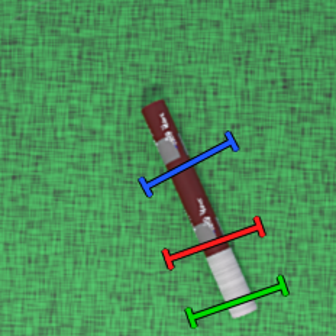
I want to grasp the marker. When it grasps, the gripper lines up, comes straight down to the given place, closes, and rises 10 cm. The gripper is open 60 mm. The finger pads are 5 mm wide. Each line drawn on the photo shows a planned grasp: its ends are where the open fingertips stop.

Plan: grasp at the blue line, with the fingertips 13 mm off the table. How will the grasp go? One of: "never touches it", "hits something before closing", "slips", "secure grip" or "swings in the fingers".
slips
